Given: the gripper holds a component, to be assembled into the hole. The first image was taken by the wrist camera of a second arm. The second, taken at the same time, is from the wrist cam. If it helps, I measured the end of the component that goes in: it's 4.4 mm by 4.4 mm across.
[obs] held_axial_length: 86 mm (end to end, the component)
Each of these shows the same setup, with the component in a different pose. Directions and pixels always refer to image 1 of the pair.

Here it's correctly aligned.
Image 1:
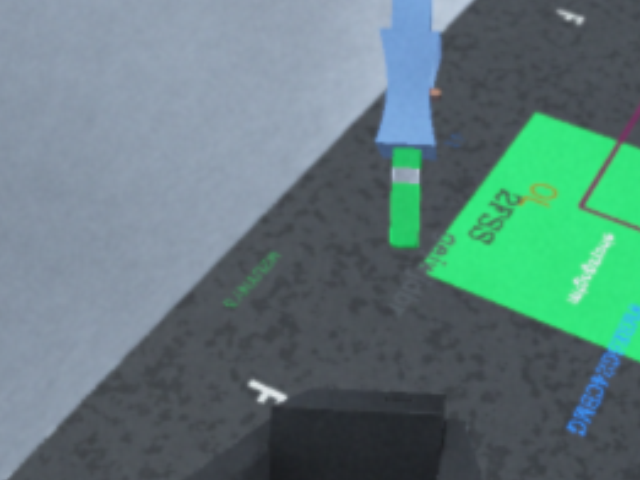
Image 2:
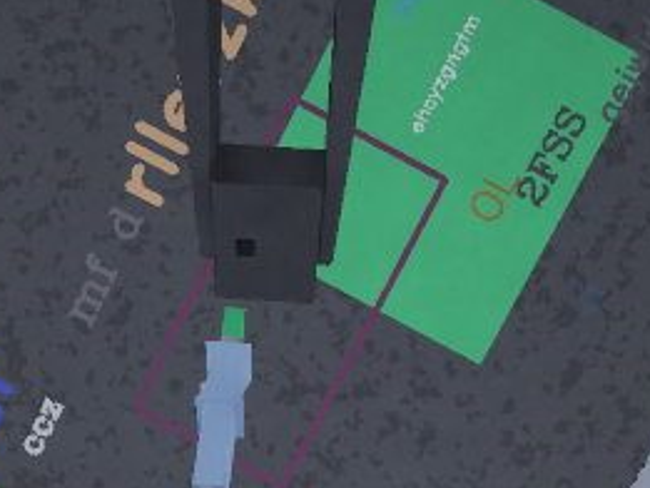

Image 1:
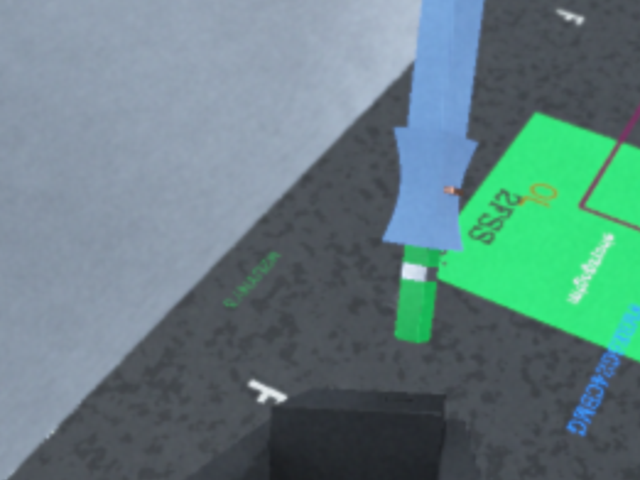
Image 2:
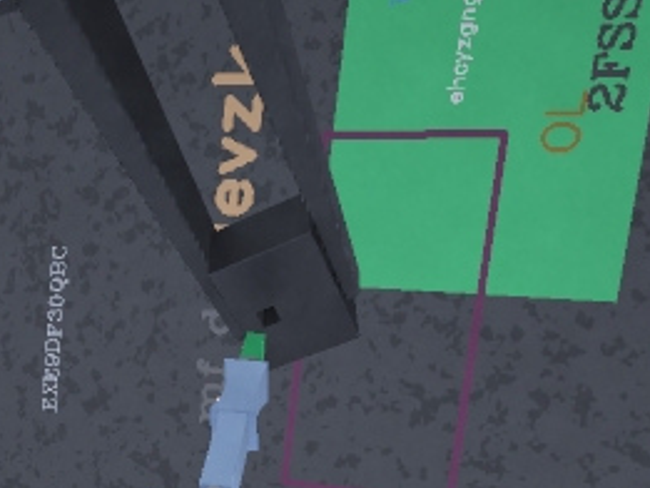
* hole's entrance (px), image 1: (398,399)

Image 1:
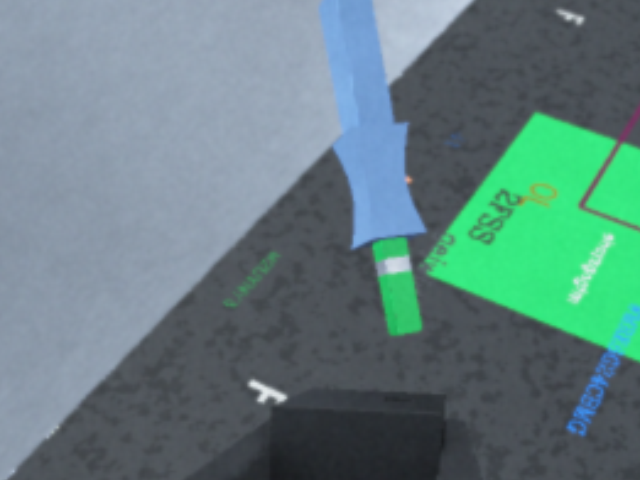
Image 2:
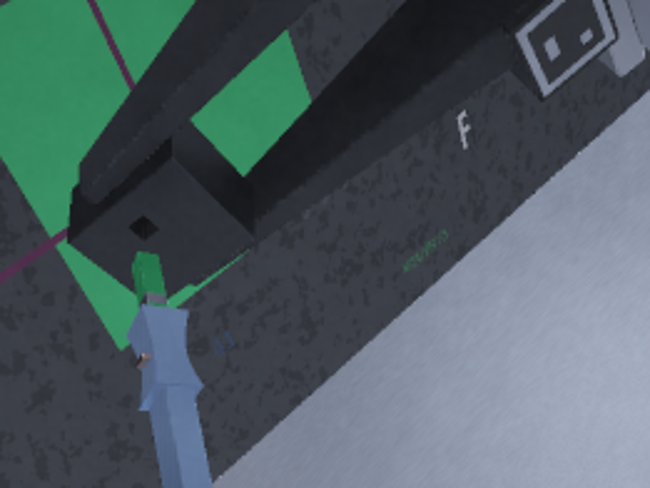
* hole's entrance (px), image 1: (398,399)

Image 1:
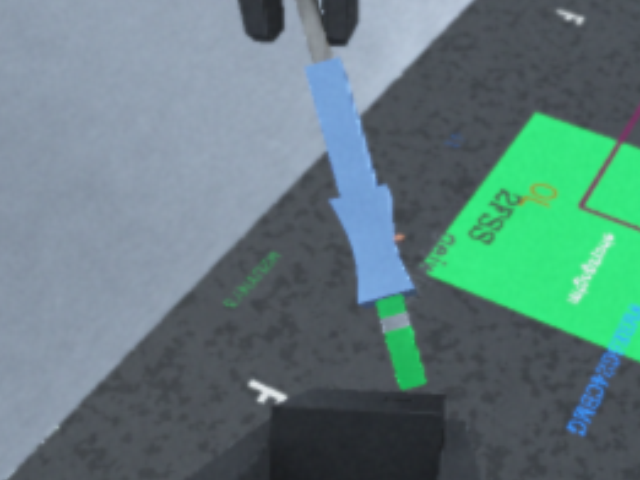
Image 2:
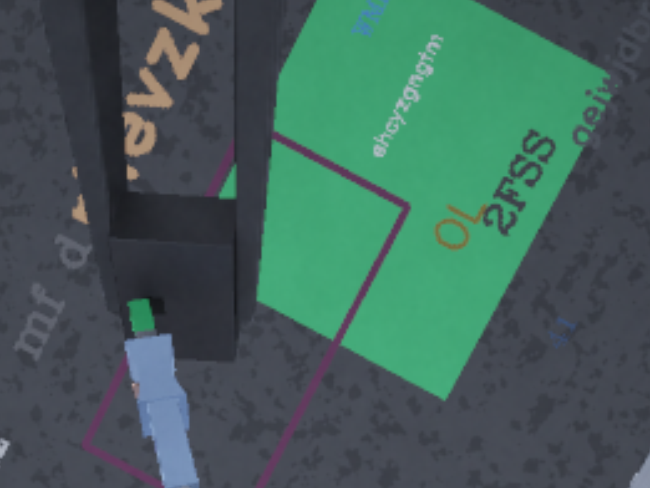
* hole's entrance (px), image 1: (398,399)
